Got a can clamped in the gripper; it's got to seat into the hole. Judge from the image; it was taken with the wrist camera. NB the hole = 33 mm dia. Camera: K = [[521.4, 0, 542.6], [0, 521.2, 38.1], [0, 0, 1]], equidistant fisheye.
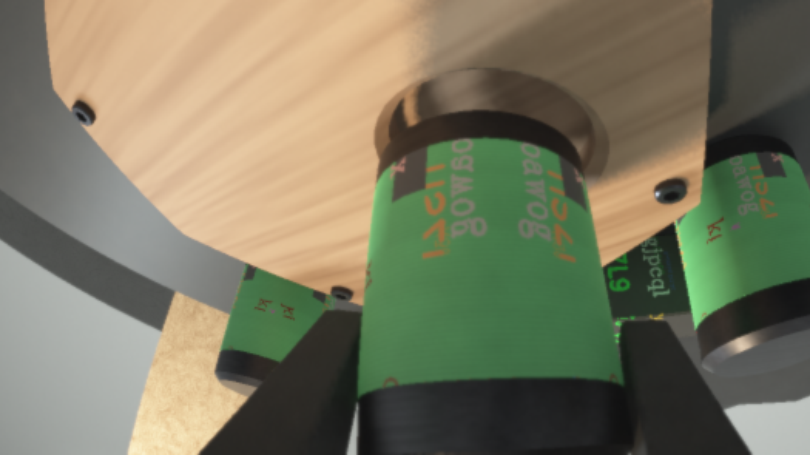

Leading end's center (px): [479, 169]
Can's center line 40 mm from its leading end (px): [494, 430]
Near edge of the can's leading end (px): [483, 109]
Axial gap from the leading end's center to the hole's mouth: 1.4 mm
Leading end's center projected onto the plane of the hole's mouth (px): [480, 162]
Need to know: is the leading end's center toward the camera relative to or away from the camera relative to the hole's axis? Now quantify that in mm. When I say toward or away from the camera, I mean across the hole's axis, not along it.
Away, 1.8 mm
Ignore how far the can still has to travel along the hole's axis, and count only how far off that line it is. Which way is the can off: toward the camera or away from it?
Away from the camera, 1.8 mm.
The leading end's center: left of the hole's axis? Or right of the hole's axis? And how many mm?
Left, 1.6 mm
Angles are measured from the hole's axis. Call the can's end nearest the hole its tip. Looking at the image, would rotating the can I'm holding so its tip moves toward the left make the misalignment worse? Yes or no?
Yes
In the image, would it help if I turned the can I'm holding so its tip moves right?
Yes
